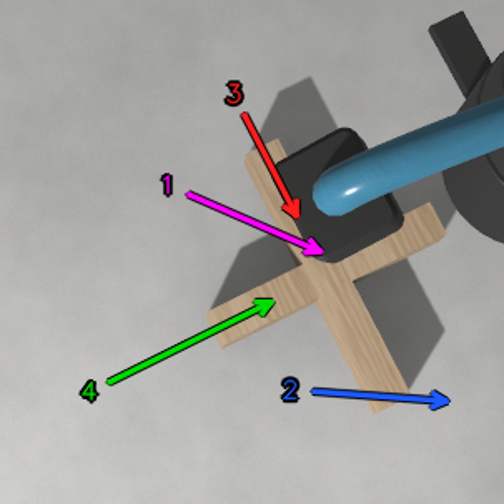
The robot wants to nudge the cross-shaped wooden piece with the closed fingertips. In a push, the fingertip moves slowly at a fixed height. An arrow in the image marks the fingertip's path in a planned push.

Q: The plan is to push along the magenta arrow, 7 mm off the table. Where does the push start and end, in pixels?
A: From [188, 194] to [320, 251]

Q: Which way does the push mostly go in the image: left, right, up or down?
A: right

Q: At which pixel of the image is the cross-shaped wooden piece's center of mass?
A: [325, 276]

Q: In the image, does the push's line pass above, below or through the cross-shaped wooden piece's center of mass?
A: Above it

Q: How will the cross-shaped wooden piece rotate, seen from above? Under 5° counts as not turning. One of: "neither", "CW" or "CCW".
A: CW
